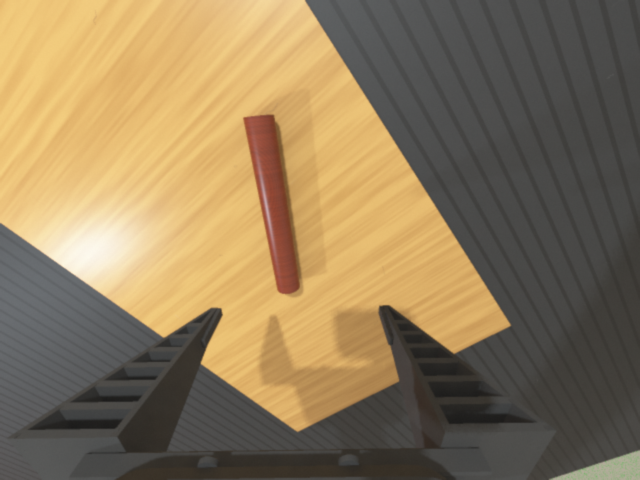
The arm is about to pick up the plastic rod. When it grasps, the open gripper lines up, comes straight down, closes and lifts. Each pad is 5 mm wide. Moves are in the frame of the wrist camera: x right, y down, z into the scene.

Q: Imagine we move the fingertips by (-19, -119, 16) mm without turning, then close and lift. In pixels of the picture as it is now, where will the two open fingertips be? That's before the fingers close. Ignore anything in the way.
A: (200, 99) and (339, 96)

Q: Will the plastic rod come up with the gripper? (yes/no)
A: no
